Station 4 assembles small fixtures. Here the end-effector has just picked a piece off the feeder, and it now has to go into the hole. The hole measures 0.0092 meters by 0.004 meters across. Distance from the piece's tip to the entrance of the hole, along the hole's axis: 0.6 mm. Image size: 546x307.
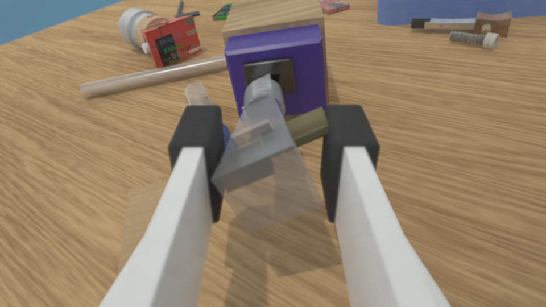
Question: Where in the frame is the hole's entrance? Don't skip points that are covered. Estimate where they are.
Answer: (269, 79)
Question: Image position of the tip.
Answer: (262, 80)
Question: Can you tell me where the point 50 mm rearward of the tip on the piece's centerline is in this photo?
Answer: (266, 139)
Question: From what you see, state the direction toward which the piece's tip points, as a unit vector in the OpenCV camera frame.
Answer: [-0.04, -0.53, 0.85]
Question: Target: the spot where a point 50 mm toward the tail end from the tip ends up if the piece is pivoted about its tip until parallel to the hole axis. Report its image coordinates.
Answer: (256, 151)
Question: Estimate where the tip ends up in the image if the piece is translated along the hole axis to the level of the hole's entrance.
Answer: (262, 79)
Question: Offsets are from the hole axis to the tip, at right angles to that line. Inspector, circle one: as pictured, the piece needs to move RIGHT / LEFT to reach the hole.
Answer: Right
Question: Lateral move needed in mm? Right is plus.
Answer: 3.0 mm
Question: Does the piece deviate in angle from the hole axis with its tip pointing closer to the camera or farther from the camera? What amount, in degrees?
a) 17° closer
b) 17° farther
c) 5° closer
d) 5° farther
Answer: d
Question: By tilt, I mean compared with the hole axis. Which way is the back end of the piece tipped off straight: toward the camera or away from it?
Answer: The back end is tipped toward the camera.
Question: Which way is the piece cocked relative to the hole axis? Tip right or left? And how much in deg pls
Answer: Left, 3°
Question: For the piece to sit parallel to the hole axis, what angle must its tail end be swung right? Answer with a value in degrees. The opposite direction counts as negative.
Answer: -3
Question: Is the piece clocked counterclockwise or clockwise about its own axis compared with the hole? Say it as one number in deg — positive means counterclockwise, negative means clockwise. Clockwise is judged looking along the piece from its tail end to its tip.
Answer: 17
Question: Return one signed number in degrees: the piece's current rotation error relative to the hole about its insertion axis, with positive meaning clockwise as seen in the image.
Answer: -17
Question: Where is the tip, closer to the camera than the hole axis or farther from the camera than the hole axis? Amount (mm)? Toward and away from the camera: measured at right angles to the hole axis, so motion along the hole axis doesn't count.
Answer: Farther, 0.4 mm
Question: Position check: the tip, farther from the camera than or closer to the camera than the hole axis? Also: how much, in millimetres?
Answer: Farther, 0.4 mm
